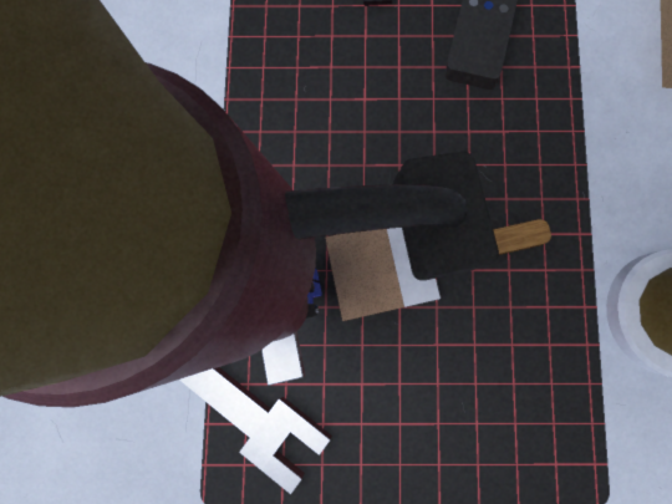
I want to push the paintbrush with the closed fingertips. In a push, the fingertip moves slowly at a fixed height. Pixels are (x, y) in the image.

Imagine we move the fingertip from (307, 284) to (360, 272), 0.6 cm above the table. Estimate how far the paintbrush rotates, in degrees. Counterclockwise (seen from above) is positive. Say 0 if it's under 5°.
0
